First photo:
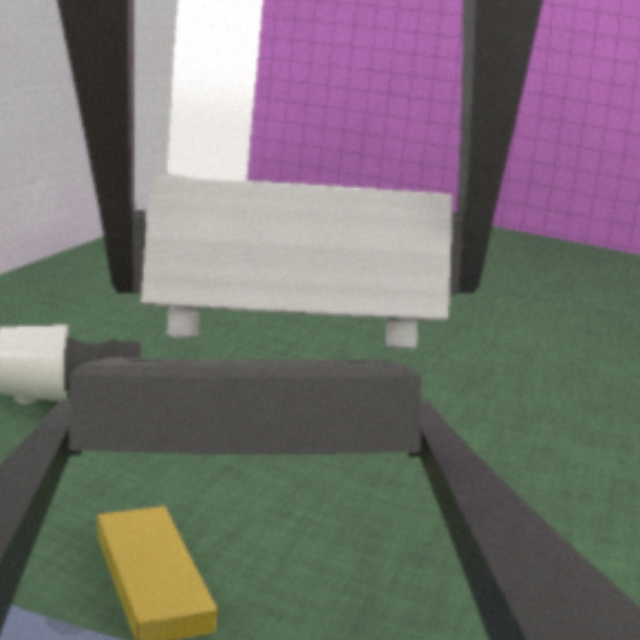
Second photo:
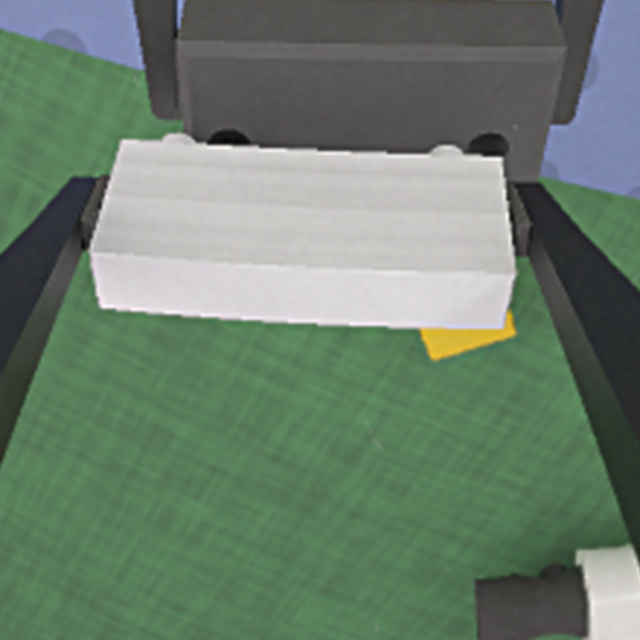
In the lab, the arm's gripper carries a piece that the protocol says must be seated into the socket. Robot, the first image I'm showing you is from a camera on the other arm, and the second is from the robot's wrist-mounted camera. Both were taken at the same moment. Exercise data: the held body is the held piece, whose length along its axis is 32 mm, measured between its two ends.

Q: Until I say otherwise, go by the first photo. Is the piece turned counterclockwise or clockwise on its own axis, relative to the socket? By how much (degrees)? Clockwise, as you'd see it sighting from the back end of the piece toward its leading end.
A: Counterclockwise, 1°

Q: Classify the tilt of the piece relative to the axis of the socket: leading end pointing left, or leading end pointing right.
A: Left

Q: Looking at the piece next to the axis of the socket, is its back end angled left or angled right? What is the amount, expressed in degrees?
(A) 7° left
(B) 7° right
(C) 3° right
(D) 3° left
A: C

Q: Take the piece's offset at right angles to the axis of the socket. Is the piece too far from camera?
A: No
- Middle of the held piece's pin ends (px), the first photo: [292, 343]
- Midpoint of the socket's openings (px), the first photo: [252, 362]
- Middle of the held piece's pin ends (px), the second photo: [312, 152]
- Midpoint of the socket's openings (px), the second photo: [359, 148]
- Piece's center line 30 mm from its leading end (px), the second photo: [300, 287]
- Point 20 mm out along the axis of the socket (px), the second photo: [363, 232]
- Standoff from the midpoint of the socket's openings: 4 mm
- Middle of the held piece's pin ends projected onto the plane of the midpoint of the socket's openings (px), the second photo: [312, 136]
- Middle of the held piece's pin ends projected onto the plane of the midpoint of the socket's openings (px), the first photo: [292, 362]
